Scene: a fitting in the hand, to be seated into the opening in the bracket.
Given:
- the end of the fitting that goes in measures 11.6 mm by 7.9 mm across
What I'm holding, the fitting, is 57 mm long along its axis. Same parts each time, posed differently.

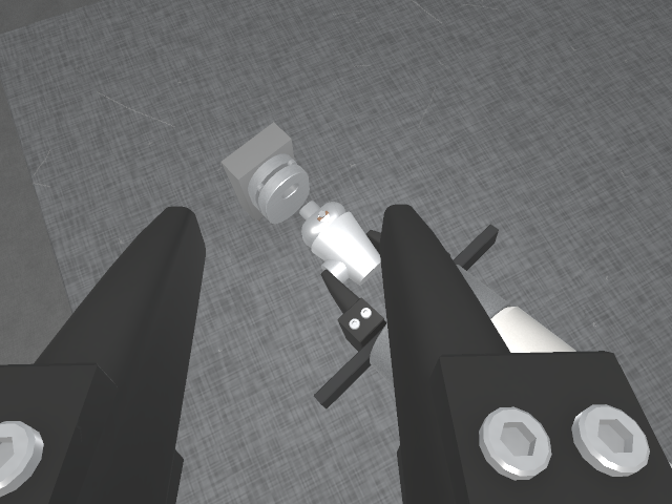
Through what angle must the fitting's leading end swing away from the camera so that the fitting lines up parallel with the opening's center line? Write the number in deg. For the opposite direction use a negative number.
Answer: 0
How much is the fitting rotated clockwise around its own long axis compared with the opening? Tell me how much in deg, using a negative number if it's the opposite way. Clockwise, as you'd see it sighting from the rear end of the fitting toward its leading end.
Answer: 0
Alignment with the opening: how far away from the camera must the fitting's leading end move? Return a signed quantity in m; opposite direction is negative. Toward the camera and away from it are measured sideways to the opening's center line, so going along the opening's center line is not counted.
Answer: 0.0000
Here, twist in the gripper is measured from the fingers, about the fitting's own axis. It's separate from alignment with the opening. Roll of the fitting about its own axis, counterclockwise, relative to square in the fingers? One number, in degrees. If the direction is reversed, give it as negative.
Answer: 0
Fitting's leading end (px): [306, 207]
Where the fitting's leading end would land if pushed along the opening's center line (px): [290, 191]
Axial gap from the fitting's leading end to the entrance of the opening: 0.0146 m

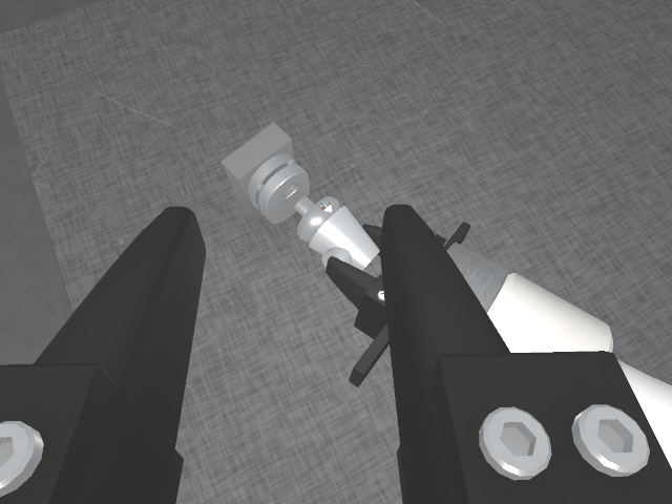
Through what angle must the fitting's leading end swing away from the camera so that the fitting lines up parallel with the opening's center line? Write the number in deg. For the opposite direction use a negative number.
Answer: 8
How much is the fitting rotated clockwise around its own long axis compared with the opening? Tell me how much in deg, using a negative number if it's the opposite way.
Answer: 24
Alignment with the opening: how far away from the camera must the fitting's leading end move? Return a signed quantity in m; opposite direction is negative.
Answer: -0.0019
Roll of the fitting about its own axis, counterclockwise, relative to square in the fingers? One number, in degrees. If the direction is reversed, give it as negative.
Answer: 0
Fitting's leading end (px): [299, 202]
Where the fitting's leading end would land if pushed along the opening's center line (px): [290, 192]
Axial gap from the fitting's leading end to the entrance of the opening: 0.0087 m

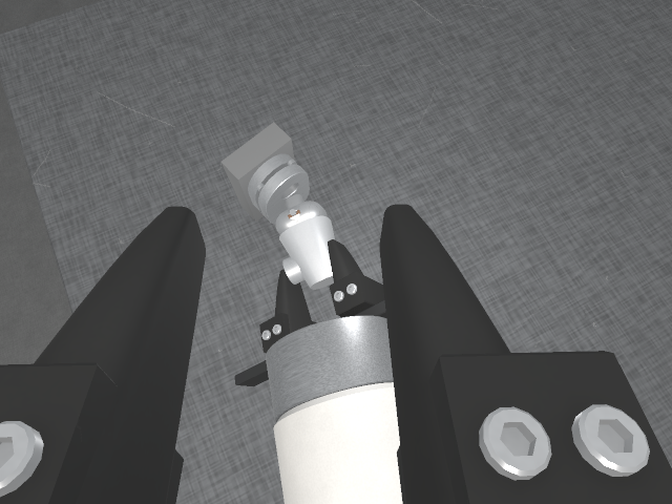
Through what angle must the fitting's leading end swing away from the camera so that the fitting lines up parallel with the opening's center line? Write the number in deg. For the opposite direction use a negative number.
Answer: -6
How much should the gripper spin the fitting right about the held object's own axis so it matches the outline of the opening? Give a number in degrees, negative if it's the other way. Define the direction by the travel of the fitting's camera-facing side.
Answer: 17
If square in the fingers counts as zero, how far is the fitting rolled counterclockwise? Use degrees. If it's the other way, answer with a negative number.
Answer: -17
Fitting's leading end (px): [292, 198]
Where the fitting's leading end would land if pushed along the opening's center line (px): [287, 193]
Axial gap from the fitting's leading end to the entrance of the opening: 0.0046 m

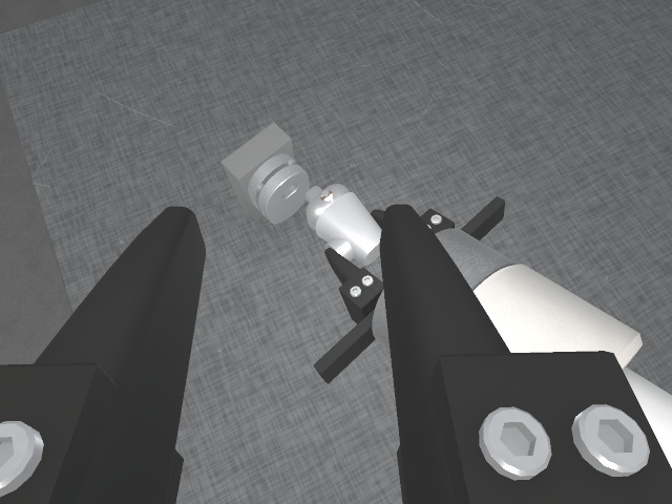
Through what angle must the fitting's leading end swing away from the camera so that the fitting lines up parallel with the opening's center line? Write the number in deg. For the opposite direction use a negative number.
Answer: -8
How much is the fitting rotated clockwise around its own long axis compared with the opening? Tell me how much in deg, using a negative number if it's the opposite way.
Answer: 2
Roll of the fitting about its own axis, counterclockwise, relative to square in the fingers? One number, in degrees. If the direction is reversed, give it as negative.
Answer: 0
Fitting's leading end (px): [311, 192]
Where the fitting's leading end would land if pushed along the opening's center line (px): [301, 182]
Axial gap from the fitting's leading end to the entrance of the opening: 0.0094 m

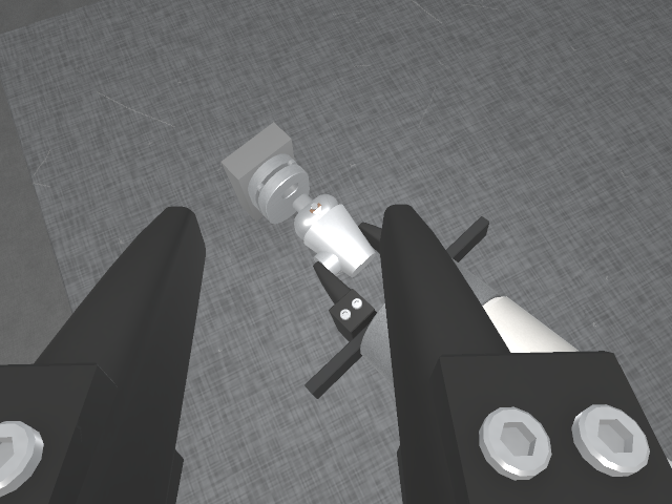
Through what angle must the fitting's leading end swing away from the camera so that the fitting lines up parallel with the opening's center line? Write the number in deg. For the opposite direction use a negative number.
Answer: 0
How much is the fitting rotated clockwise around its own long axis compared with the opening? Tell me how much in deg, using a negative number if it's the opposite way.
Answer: 0
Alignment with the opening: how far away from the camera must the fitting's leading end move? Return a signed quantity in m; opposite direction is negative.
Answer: 0.0001
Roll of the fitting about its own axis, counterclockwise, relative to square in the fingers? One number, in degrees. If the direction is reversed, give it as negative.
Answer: 0
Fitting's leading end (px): [299, 199]
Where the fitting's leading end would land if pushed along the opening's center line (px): [290, 191]
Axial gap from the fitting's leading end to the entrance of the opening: 0.0080 m

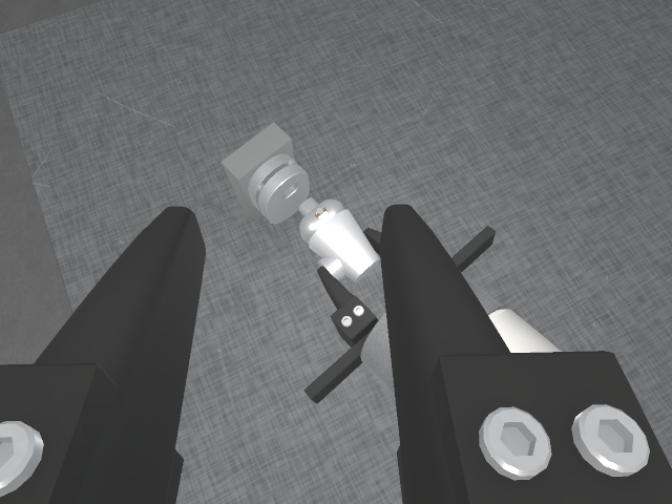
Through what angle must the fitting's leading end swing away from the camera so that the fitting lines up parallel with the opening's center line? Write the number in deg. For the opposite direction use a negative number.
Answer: -1
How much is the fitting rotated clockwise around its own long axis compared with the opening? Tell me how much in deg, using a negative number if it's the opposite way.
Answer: -1
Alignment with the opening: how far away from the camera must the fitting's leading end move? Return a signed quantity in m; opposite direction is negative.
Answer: -0.0012
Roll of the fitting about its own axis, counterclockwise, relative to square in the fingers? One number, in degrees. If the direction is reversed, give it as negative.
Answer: 0
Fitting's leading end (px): [305, 203]
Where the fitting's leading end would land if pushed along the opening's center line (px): [292, 190]
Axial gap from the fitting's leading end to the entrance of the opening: 0.0120 m

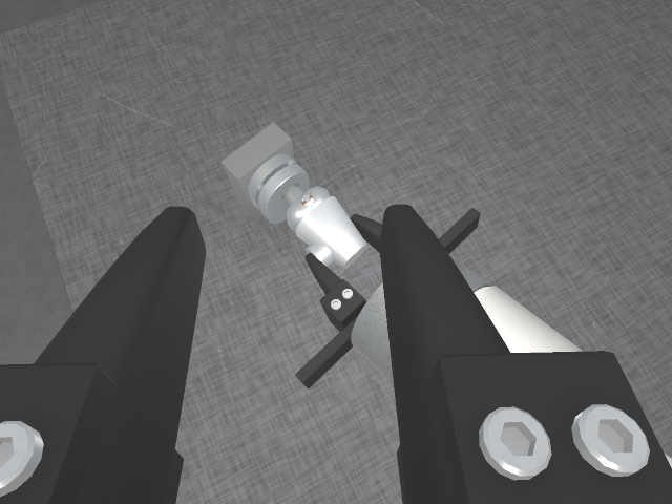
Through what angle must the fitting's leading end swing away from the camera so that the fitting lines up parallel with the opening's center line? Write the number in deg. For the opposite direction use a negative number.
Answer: 0
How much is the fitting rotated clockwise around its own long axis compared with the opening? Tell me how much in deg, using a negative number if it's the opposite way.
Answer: 0
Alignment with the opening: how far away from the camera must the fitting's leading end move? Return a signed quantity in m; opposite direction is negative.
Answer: 0.0005
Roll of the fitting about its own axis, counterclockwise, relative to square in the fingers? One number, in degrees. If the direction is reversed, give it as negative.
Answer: 0
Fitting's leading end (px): [291, 192]
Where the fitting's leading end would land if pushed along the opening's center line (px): [290, 191]
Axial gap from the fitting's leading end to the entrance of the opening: 0.0012 m

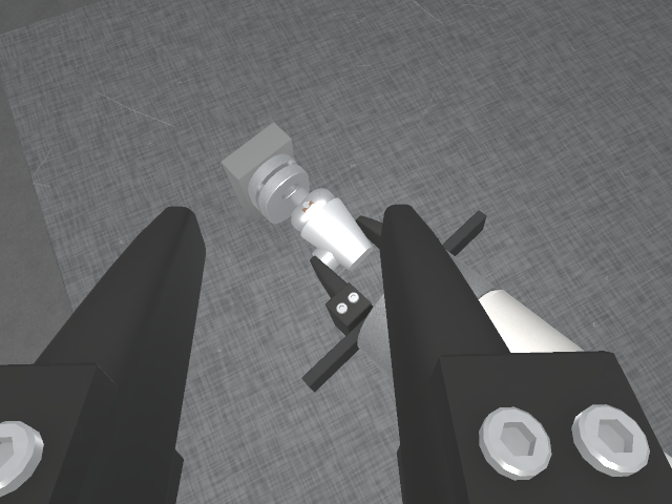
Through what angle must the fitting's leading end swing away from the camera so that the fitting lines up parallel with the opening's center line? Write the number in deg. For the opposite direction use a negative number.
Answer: 0
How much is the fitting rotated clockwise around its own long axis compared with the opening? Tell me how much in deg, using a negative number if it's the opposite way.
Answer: -18
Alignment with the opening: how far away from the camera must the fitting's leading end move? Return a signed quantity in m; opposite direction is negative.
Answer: 0.0006
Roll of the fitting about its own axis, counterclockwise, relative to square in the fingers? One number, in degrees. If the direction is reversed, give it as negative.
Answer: 18
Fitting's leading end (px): [296, 193]
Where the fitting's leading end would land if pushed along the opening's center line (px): [292, 189]
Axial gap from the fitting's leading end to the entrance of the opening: 0.0044 m
